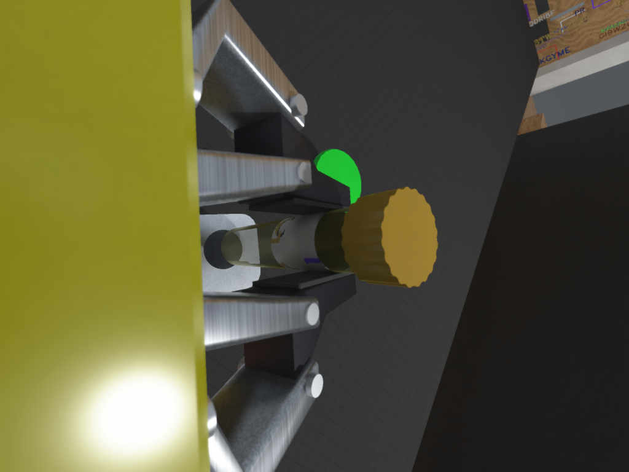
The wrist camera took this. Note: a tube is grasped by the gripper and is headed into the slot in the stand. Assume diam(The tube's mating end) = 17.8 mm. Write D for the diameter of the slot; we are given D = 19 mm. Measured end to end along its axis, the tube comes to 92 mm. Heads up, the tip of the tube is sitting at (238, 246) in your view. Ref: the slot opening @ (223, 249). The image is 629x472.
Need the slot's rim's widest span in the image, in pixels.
40
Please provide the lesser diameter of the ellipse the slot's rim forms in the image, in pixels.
38
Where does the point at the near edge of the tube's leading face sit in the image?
(222, 247)
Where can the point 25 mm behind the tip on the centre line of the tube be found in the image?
(264, 245)
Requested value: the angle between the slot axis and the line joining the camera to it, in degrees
21
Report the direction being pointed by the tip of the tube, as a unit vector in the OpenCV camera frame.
[-0.63, 0.06, 0.77]
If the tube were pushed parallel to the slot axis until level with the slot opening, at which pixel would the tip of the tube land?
(233, 246)
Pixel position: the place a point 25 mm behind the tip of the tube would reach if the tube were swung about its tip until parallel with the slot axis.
(264, 245)
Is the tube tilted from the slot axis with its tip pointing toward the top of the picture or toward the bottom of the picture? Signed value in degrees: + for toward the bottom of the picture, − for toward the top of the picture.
0
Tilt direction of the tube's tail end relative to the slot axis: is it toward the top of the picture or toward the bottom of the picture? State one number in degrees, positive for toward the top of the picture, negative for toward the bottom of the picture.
0
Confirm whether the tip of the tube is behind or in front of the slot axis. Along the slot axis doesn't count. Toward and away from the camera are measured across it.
Behind
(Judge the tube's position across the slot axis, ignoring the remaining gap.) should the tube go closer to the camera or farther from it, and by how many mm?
closer to the camera, 4.6 mm
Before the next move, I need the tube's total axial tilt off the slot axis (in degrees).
0
